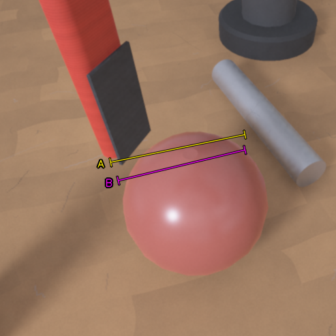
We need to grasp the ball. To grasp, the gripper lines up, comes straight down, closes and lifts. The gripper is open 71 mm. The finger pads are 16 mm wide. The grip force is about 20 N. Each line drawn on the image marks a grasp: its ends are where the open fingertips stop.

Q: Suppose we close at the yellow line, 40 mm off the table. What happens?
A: It slips out as the fingers close.
